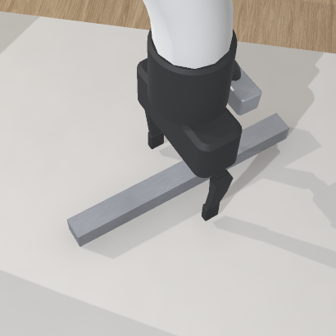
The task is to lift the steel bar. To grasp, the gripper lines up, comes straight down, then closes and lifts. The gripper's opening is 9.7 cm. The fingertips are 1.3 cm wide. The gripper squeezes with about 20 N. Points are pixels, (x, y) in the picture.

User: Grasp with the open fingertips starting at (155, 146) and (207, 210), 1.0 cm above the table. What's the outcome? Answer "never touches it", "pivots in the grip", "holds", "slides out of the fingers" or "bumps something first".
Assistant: holds
